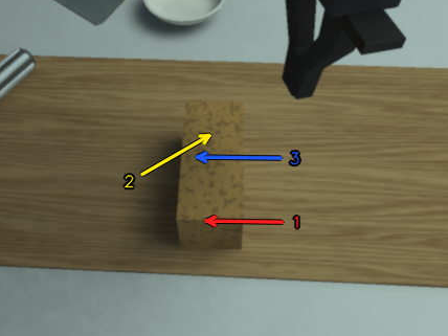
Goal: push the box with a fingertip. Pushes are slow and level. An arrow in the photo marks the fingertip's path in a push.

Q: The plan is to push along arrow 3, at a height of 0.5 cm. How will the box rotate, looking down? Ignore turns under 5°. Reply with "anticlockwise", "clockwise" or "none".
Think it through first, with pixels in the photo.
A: The push goes from (280, 158) to (197, 157).
In the photo, it goes mostly left.
The center of mass is at (212, 173). Projected to the push's height, it's at (213, 185).
The push's line passes above the center of mass.
Pushing left, above the center of mass, turns it counterclockwise.
Answer: anticlockwise
